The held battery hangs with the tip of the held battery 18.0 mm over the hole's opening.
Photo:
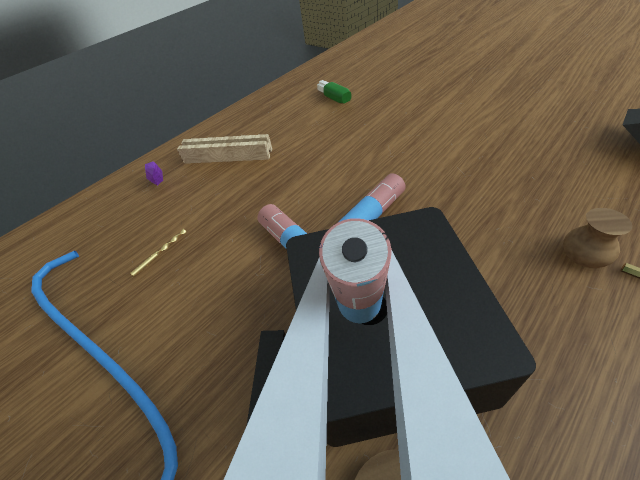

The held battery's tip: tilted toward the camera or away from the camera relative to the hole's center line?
away
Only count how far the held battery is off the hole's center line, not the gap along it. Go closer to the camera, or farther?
Farther.
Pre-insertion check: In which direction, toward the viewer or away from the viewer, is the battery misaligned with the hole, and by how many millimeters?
Toward the viewer, 7.7 mm
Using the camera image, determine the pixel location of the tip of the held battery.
(359,301)
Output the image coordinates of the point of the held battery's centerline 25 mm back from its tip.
(358,287)
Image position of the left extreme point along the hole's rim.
(348,308)
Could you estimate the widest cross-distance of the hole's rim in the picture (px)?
39
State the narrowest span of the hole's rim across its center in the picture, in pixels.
34
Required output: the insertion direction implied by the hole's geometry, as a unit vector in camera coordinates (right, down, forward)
[0.12, 0.66, 0.74]
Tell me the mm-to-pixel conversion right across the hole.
2.1
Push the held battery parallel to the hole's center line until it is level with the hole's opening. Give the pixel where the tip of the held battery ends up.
(360,322)
